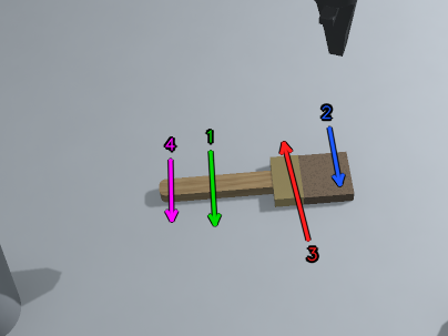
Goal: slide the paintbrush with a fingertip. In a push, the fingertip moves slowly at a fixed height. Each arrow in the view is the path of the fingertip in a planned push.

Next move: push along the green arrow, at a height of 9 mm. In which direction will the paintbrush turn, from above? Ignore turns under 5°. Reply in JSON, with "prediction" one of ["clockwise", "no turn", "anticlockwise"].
{"prediction": "anticlockwise"}
